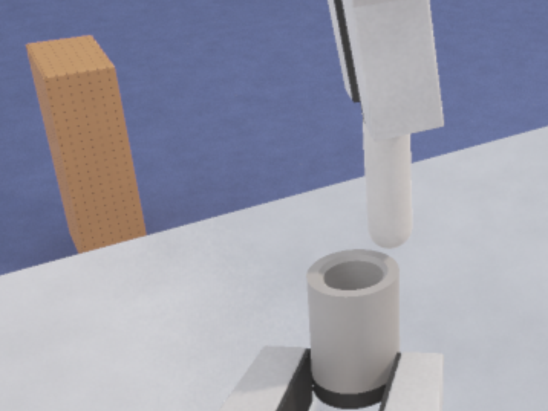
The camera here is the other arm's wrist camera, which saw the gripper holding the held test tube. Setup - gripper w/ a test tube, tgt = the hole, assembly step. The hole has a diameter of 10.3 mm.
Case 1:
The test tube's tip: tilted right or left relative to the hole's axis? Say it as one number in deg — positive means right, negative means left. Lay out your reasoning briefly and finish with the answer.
Tip at [390, 246]
20 mm back along its center line: [387, 143]
If it were straight, that would be at [389, 147]
The difference has a component of 2.0 px left
At about 5.82 px/mm, that's 2.0 / 5.82 = 0.3 mm
Its back end leans asin(0.3 / 20) = 1° that way, so its tip points right
So: +1
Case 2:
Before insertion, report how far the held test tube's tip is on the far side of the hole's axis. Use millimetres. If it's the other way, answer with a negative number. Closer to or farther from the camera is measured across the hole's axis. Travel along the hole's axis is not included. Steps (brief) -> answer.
Tip at [390, 246], hole at [353, 271]
Gap along the axis ≈ 1.5 mm
Pushed straight in, it lands at [390, 253]
Its miss has a component of 15.8 px away from the camera
Scale that way ≈ 2.86 px/mm
Offset = 15.8 / 2.86 = 5.5 mm
So: +5.5
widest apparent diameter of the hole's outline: 60 px
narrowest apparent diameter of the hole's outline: 30 px
